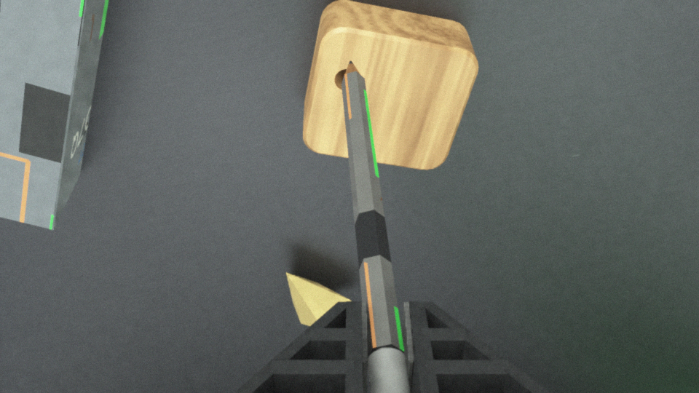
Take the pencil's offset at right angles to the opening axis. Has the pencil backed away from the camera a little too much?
No
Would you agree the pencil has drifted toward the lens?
Yes
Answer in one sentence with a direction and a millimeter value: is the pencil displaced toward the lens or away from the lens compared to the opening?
It is displaced 10.5 mm toward the lens.
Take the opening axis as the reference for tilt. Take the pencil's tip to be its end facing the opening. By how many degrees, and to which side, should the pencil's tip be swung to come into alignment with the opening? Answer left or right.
2.1 degrees, right
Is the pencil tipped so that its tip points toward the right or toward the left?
Its tip points toward the left.
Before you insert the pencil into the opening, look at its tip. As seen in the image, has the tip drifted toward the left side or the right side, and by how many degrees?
The left side, 2.1 degrees
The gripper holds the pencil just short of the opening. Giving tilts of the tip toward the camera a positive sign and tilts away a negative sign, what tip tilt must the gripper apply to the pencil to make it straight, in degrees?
-2.4°
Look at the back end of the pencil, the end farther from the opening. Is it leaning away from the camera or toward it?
Away
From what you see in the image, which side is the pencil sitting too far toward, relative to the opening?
The right
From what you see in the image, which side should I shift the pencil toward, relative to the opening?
The left
